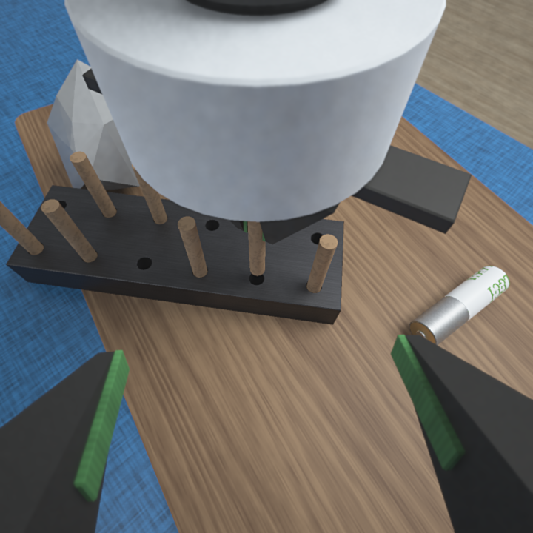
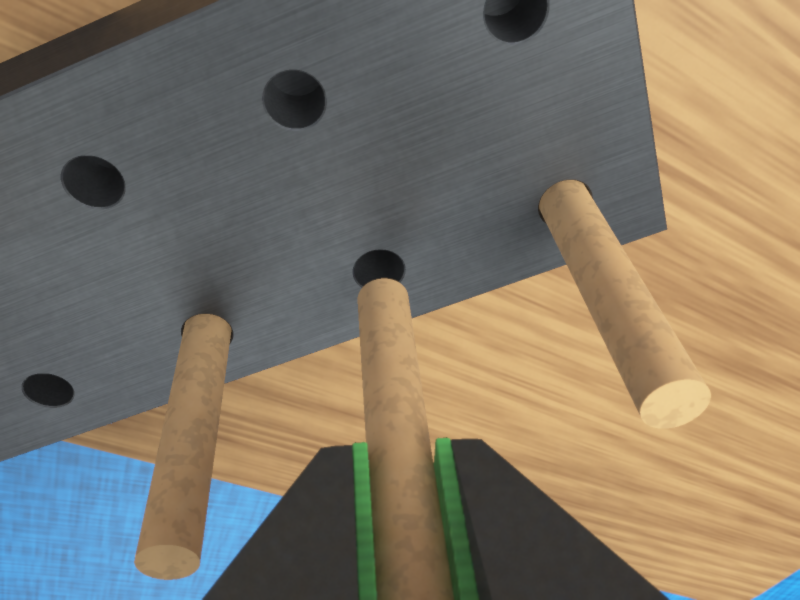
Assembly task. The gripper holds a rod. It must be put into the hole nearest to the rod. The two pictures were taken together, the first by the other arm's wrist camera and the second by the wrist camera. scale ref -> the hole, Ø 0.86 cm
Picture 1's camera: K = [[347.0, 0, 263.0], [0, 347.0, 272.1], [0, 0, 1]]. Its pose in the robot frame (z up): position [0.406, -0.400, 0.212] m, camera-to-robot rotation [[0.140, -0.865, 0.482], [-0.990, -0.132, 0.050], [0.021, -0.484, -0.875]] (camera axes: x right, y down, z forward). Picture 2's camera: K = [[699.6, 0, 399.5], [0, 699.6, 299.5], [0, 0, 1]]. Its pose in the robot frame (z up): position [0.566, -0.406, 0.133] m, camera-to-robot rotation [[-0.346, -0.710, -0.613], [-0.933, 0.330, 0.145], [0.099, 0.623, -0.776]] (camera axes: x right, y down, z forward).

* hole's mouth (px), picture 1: (256,278)
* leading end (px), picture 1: (257,269)
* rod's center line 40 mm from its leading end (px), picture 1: (256,224)
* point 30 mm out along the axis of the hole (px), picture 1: (256,249)
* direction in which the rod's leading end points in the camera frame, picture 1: [-0.01, 0.49, 0.87]
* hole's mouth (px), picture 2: (379,271)
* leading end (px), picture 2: (382,298)
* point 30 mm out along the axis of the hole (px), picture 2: (395,400)
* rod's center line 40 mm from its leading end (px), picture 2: (405,515)
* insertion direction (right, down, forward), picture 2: [-0.10, -0.62, 0.78]
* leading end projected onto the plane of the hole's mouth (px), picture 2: (378,266)
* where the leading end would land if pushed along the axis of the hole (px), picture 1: (257,276)
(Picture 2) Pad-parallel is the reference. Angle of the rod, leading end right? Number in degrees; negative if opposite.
0.0
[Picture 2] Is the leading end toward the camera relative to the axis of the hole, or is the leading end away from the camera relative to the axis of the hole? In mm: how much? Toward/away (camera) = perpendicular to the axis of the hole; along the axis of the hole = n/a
toward, 1.0 mm
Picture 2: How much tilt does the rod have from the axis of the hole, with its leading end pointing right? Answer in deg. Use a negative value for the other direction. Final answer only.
+0.8
